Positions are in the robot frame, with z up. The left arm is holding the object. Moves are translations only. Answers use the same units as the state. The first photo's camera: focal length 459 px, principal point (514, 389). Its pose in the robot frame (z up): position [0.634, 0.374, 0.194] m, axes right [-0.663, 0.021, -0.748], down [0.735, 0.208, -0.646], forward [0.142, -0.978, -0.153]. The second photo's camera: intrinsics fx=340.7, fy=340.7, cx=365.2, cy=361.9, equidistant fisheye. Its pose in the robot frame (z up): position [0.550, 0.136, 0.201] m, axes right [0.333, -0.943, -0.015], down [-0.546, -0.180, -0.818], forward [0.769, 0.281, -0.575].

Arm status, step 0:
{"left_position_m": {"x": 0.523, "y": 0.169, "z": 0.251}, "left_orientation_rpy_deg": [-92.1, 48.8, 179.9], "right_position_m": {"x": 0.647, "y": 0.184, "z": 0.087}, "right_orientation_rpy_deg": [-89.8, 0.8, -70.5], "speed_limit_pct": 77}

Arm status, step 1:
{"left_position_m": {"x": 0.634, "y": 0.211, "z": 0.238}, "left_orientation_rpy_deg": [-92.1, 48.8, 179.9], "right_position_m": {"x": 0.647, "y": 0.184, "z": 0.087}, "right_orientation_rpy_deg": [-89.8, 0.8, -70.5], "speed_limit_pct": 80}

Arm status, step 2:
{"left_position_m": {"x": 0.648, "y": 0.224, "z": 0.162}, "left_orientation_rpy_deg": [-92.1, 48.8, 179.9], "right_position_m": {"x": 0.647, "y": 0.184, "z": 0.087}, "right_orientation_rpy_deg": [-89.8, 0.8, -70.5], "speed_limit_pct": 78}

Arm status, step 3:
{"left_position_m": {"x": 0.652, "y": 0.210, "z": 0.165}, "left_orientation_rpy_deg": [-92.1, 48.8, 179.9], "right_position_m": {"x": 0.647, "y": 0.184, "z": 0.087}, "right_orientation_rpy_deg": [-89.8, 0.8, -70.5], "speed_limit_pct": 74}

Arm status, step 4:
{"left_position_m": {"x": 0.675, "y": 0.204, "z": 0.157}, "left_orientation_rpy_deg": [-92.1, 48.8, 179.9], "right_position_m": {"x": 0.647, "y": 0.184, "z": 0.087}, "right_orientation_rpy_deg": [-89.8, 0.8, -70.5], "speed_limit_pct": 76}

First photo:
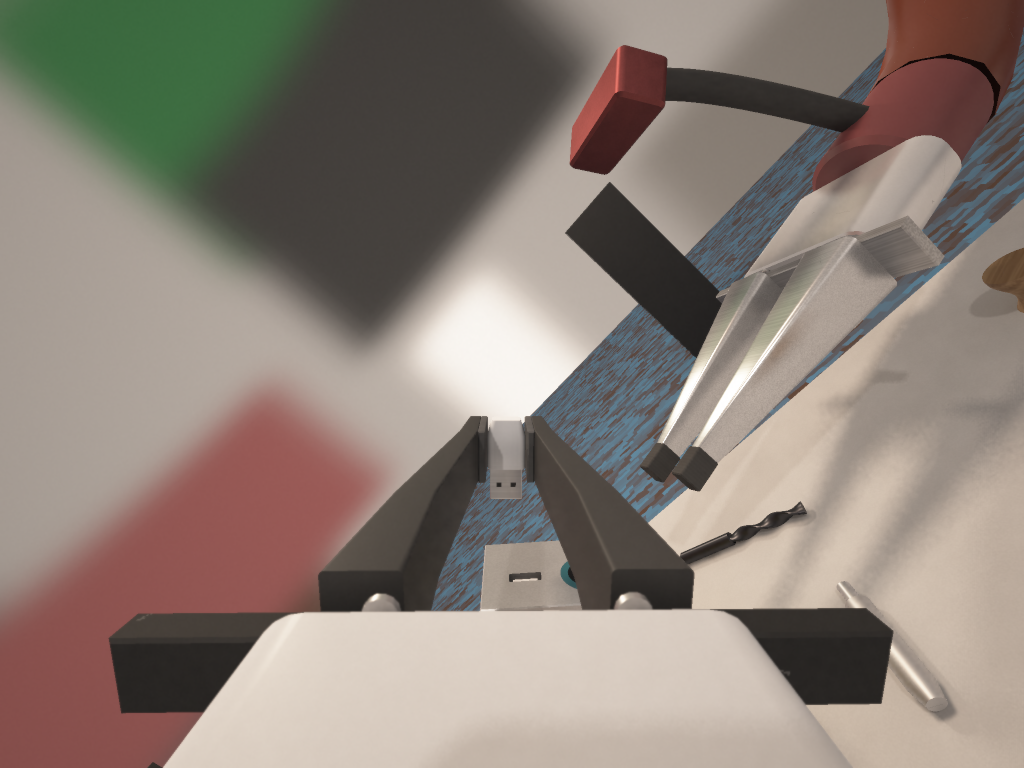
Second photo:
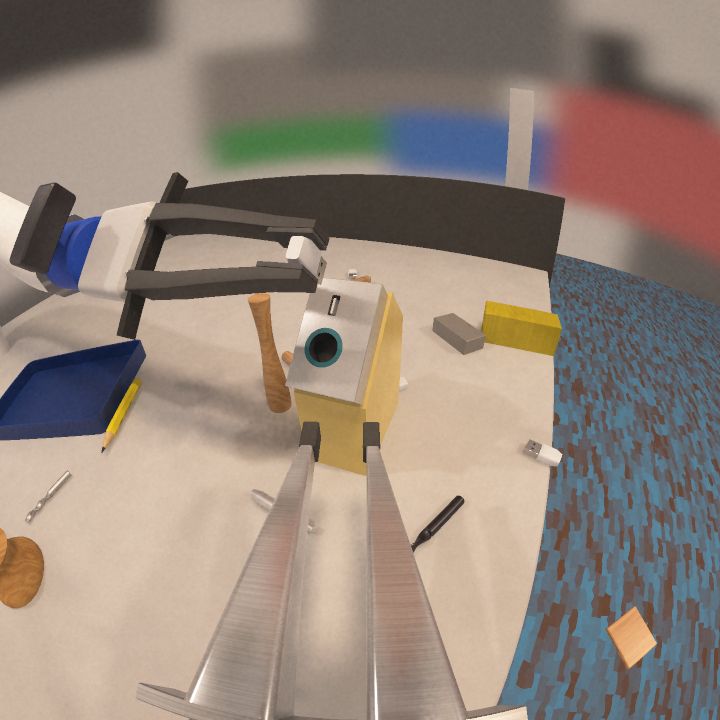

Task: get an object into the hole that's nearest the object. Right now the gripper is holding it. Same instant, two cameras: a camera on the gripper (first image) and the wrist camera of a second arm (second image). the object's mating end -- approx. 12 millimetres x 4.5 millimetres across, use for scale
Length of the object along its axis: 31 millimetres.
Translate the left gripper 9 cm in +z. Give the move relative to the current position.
{"x": 0.000, "y": 0.000, "z": 0.090}
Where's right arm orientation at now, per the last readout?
[-89.8, 0.8, -70.5]
